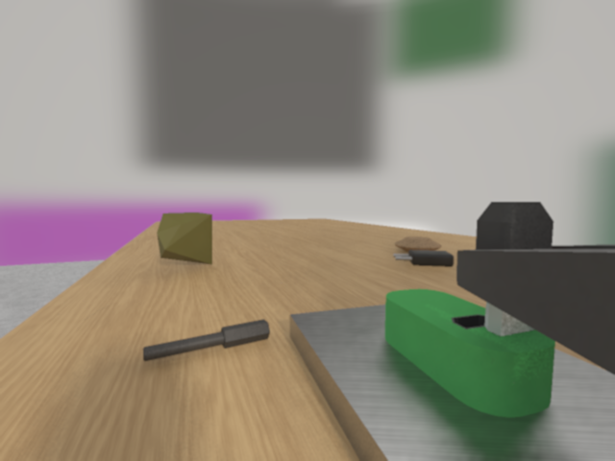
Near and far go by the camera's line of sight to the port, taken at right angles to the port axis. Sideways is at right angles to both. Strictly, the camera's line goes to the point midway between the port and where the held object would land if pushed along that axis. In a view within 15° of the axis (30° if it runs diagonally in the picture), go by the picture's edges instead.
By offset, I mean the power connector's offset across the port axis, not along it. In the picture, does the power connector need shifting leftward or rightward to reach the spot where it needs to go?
It needs shifting leftward.

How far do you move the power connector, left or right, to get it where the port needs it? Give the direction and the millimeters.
9 mm left

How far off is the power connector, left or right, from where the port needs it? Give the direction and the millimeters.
9 mm right

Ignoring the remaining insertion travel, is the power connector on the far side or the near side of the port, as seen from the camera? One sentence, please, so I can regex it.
It is on the near side.

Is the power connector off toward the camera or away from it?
toward
